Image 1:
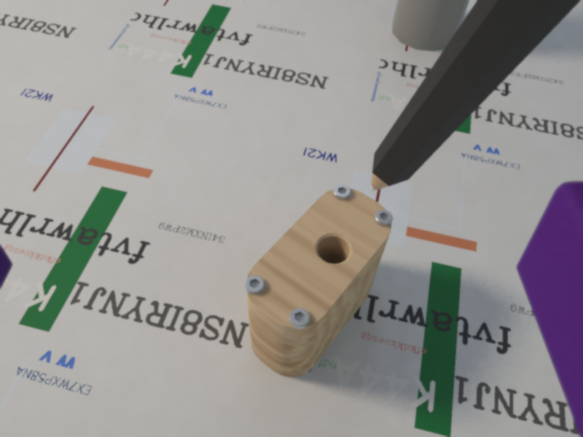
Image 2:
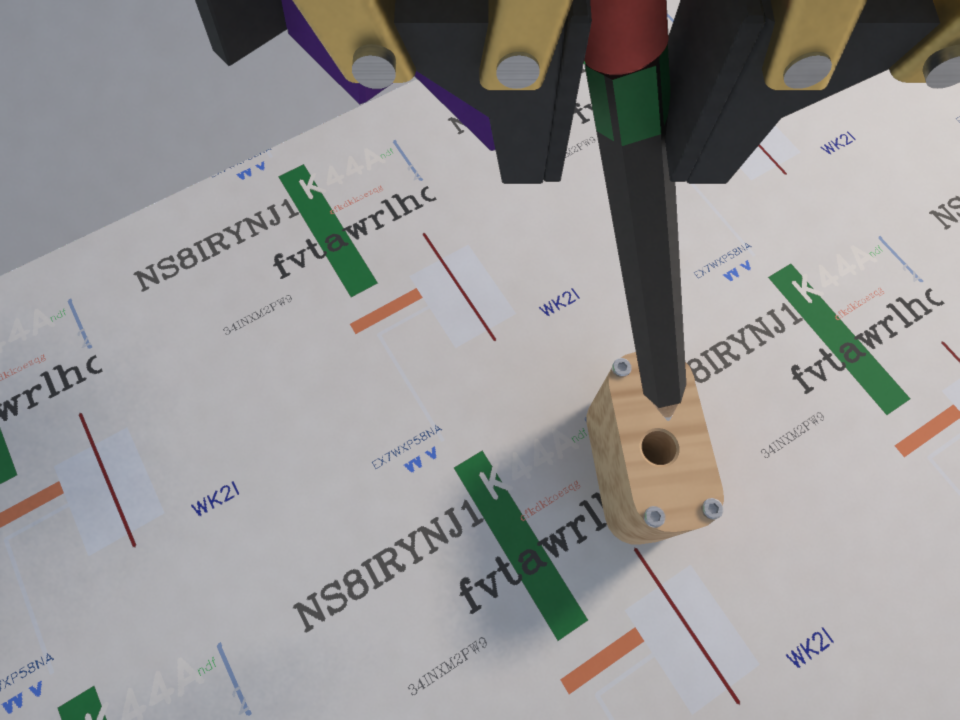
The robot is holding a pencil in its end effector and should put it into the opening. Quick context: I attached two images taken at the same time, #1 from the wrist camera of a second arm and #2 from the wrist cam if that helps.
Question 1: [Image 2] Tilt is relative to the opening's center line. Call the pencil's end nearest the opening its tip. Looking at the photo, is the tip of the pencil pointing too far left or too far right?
It's pointing too far right.
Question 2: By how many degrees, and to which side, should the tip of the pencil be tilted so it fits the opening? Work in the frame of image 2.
17° to the left
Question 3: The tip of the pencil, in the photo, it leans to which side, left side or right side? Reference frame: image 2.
right
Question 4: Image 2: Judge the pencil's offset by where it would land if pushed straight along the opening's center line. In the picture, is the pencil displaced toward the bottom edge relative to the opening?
Yes
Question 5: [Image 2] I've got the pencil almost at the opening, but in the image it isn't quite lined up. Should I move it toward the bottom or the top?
top
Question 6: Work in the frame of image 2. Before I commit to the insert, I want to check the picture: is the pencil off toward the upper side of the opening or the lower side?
It's off toward the lower side in the picture.
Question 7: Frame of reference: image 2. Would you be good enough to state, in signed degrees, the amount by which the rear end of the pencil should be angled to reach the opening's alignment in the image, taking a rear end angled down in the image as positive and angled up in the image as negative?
+10°
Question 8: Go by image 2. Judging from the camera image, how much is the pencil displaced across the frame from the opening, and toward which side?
8 mm toward the left
